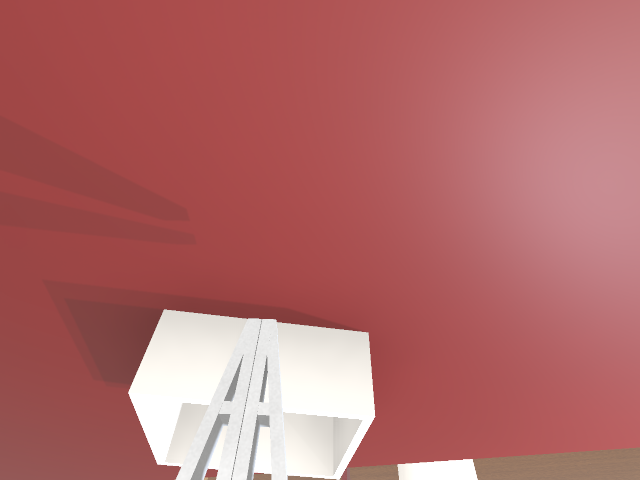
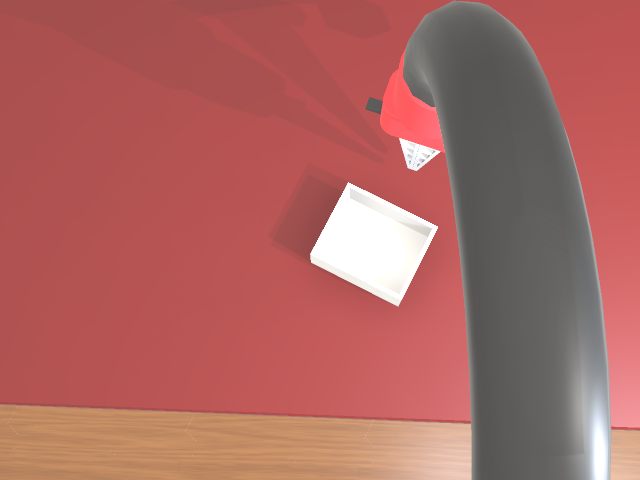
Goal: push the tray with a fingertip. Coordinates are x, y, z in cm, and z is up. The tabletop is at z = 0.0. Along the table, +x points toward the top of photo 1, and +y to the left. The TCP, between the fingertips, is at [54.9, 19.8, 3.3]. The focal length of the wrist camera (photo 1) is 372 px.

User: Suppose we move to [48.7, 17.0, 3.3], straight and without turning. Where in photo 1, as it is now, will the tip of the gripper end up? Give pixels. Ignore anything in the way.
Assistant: [343, 412]

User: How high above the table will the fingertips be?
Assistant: 3.3 cm

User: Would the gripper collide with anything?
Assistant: Yes.

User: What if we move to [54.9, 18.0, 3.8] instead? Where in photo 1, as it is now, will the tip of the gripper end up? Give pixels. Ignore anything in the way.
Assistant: [319, 337]
